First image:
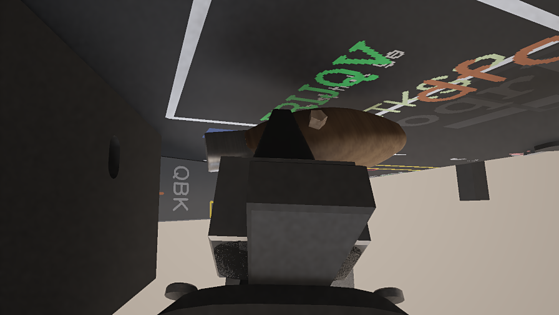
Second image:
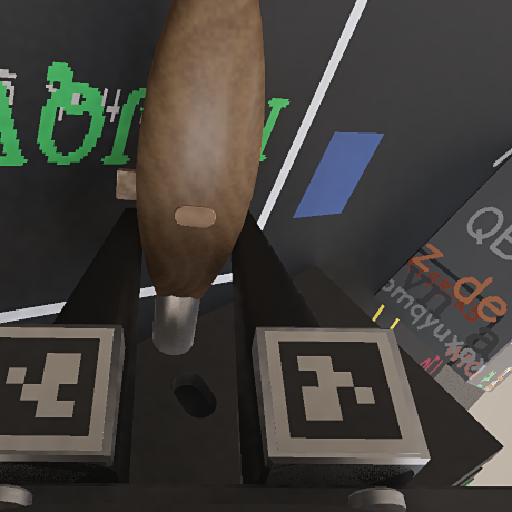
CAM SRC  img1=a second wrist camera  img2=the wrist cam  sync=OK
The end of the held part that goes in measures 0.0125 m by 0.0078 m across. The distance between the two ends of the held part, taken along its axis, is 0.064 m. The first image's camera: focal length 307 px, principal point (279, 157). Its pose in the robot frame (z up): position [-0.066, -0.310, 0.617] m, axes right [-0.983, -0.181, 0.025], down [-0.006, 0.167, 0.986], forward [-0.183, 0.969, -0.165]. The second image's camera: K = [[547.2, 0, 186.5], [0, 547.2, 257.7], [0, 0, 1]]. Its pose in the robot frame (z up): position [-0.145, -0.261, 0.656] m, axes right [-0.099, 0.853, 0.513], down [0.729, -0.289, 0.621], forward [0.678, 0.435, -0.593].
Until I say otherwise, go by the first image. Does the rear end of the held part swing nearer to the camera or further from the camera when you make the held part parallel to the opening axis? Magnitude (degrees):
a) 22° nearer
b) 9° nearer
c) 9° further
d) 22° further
b
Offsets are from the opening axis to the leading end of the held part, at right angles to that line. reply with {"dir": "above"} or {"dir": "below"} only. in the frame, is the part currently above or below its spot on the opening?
{"dir": "above"}
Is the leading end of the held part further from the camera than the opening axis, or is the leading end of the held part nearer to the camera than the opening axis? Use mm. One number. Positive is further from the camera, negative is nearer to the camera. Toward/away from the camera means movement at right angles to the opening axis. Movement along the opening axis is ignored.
-6.7
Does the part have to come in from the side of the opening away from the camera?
No
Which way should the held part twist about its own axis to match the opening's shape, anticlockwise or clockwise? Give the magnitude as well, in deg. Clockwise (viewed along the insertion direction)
Anticlockwise, 31°
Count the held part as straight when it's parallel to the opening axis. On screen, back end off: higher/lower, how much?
Higher, 5°
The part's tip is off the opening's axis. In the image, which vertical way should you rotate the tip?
Up
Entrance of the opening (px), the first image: (114, 157)
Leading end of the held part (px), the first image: (206, 152)
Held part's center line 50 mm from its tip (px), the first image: (360, 139)
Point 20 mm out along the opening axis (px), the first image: (184, 156)
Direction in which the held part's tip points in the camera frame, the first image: [-0.96, 0.09, -0.28]
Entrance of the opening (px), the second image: (194, 394)
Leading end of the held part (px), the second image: (172, 332)
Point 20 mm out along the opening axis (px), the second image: (200, 342)
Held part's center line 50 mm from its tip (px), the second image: (207, 74)
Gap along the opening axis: 27.2 mm
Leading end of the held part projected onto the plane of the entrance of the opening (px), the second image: (168, 406)
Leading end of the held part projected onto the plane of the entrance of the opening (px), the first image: (104, 152)
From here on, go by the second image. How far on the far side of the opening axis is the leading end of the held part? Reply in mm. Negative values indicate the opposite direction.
-3.7
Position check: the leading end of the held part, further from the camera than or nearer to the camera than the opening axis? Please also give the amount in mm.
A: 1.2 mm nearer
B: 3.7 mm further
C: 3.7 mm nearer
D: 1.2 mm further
C
